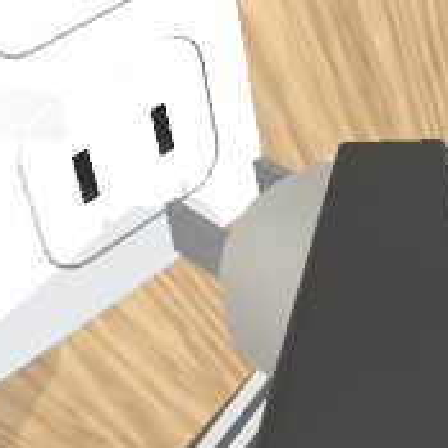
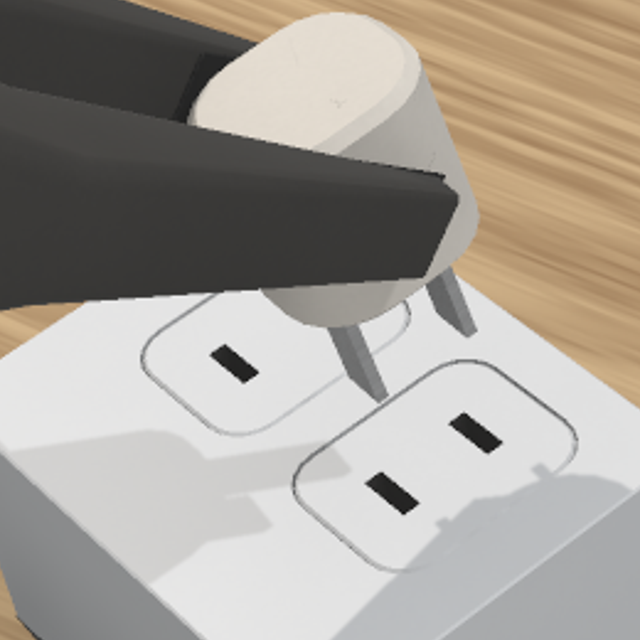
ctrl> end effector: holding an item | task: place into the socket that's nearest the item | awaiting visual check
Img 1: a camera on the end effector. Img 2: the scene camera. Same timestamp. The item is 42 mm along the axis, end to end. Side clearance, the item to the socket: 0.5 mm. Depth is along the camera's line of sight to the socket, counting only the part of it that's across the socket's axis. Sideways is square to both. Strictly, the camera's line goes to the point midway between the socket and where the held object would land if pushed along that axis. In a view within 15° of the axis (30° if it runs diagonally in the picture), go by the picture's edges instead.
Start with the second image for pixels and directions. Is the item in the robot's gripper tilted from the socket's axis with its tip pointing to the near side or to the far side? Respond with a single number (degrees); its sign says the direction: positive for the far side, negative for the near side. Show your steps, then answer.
If it were straight, the item would be seen about 46° from end-on
It's seen about 48° from end-on
Its tail end leans 48 - 46 = 2° to the far side, so its tip points to the near side
Answer: -2
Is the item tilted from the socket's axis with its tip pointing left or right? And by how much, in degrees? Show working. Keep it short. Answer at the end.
Tip at [414, 356]
30 mm back along its center line: [333, 165]
If it were straight, that would be at [369, 160]
The difference has a component of 36.3 px left
At about 9.26 px/mm, that's 36.3 / 9.26 = 3.9 mm
Its tail end leans asin(3.9 / 30) = 7° that way, so its tip points right
Answer: 7 degrees right
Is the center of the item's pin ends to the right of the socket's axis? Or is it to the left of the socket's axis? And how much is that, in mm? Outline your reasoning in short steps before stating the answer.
Tip at [414, 356], socket at [434, 462]
Gap along the axis ≈ 17.1 mm
Pushed straight in, it lands at [438, 460]
Its miss has a component of 4.1 px right
Scale that way ≈ 8.61 px/mm
Offset = 4.1 / 8.61 = 0.5 mm
Answer: 0.5 mm right
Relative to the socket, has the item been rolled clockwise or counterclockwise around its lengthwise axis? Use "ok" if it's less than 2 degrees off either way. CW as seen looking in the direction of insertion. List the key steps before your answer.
Across its tip, its midline runs from [364, 392] to [463, 320]
Matched to the socket, that would run from [367, 394] to [460, 318]
So it's rolled about 4° clockwise
Answer: clockwise
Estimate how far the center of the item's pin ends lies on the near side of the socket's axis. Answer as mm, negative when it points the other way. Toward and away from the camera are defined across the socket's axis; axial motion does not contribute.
-0.2
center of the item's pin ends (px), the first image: [217, 201]
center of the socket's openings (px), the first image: [124, 152]
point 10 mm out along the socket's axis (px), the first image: [175, 181]
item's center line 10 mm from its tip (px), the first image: [268, 232]
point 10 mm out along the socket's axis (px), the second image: [420, 402]
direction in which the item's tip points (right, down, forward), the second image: [0.30, 0.76, 0.57]
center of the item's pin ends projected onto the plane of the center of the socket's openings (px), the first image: [128, 151]
